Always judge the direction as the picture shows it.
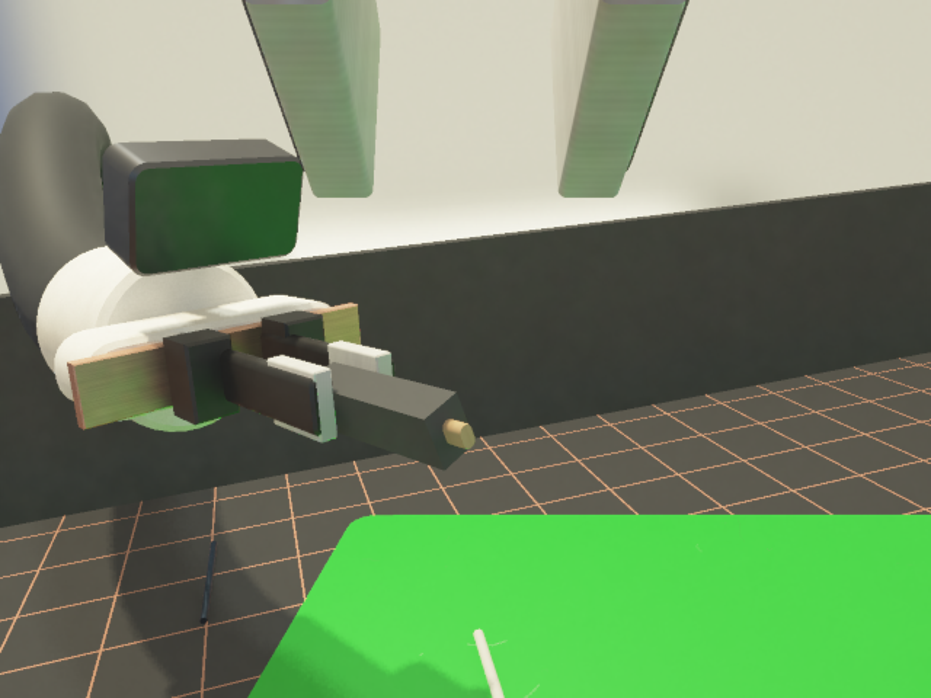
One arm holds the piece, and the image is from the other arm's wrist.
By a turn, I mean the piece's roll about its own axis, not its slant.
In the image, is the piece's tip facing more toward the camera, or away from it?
toward

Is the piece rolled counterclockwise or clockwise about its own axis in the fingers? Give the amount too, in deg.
counterclockwise, 20°
